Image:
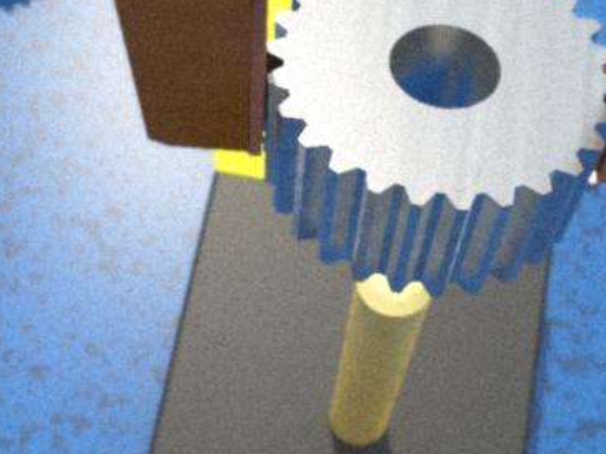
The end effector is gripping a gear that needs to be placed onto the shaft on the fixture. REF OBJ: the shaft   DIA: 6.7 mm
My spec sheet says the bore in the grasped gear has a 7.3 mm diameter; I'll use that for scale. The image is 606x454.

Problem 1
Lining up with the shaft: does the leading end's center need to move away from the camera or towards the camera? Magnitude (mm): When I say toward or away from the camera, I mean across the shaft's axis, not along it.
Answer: 0 mm
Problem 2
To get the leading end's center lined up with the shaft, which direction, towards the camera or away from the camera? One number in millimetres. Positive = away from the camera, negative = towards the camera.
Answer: 0
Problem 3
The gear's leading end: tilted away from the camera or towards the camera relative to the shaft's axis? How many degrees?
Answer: towards, 8°
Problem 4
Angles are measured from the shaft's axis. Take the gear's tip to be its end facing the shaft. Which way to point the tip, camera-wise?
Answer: Away from the camera.
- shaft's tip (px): (396, 275)
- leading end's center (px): (421, 165)
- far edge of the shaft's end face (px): (403, 252)
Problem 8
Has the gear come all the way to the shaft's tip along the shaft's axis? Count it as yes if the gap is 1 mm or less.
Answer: no
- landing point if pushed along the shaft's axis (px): (394, 269)
